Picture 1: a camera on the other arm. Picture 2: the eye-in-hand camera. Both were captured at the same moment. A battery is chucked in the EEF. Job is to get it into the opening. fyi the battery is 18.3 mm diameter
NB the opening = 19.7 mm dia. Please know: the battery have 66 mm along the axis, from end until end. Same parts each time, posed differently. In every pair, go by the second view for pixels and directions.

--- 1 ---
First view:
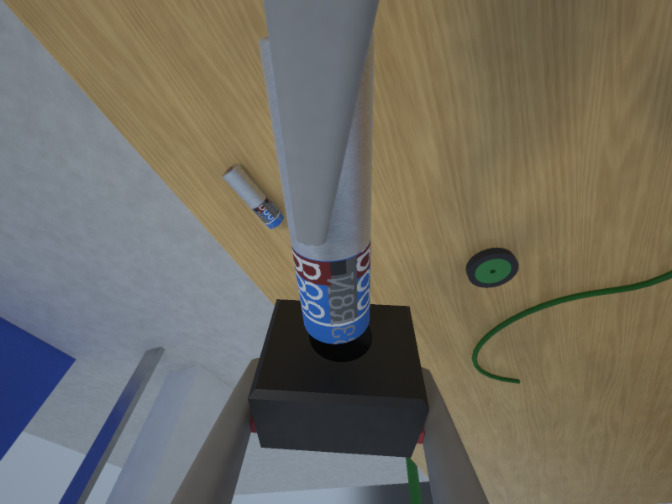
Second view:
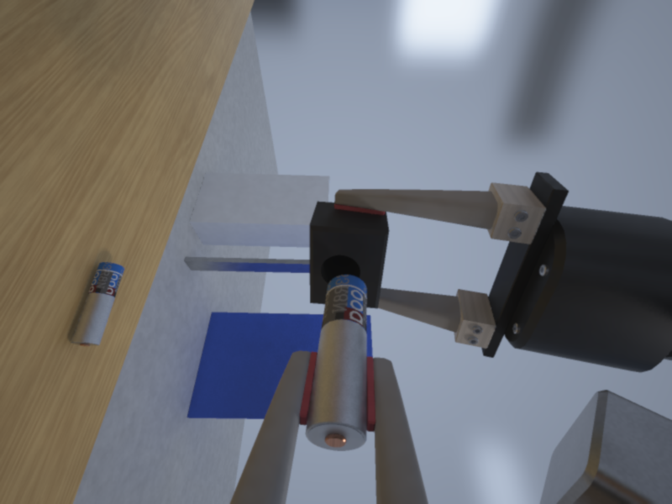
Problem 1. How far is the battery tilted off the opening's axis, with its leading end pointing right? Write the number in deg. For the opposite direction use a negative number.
0

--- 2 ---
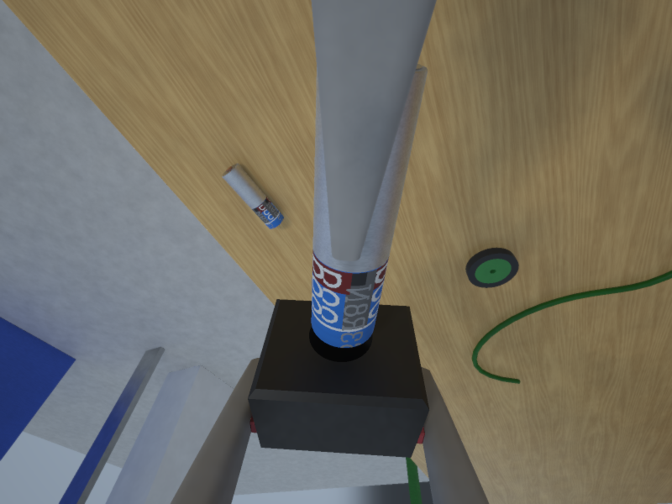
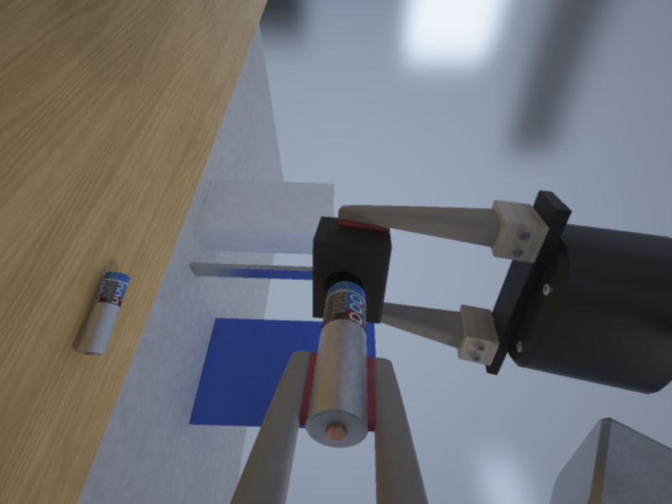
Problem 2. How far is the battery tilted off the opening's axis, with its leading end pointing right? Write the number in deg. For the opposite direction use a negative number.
-1

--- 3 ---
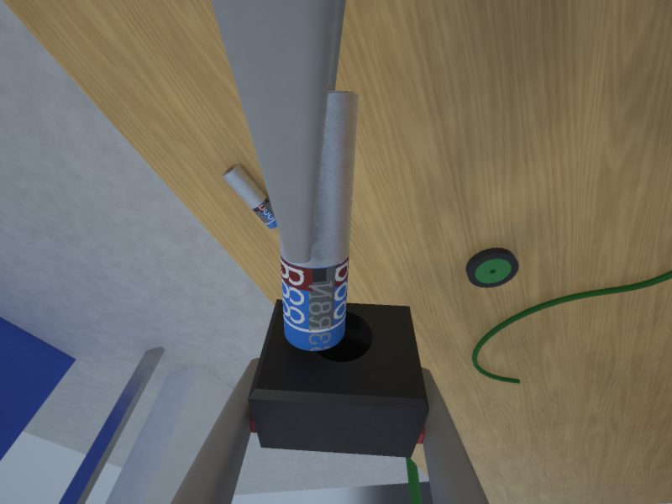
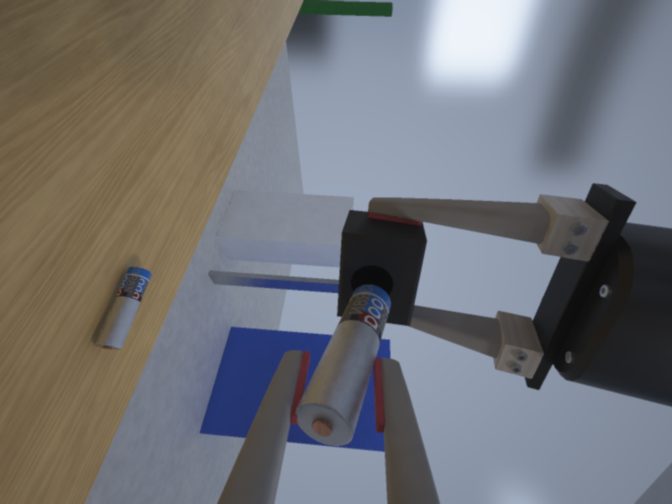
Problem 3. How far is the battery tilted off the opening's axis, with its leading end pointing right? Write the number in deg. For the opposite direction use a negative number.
9
